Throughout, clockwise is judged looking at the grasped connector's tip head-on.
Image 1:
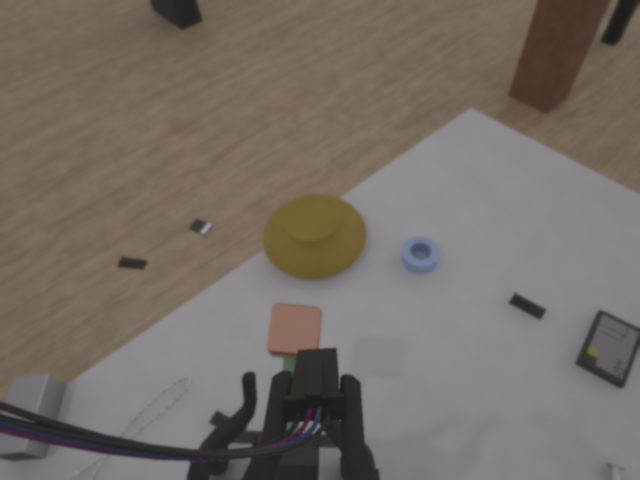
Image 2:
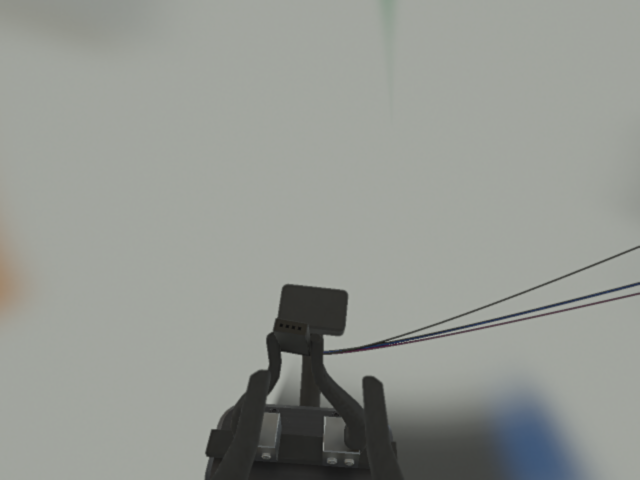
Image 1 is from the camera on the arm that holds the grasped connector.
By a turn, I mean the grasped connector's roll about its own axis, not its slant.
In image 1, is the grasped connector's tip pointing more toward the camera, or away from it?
away

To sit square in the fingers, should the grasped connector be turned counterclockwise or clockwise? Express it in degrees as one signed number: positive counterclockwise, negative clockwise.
+7
